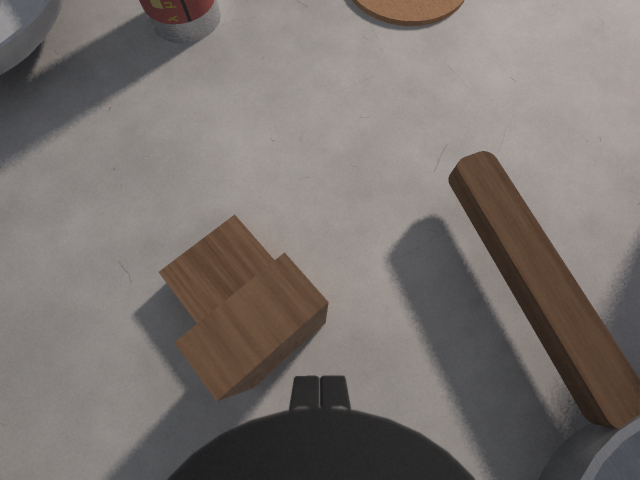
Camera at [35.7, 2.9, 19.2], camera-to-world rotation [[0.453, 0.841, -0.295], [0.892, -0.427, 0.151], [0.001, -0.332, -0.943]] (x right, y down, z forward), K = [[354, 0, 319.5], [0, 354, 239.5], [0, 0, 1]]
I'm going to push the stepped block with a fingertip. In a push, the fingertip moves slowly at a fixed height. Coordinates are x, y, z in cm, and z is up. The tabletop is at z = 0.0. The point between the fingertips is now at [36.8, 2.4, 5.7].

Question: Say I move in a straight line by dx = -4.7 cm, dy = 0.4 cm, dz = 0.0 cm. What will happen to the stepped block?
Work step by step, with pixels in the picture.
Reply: The push goes from [319, 403] to [273, 280].
In the picture, it goes mostly up.
The center of mass is at [252, 312]. Projected to the push's height, it's at [237, 300].
The push's line passes right of the center of mass.
Pushing up, right of the center of mass, turns it counterclockwise.
Answer: It slides, and turns counterclockwise by about 30° (seen from above).
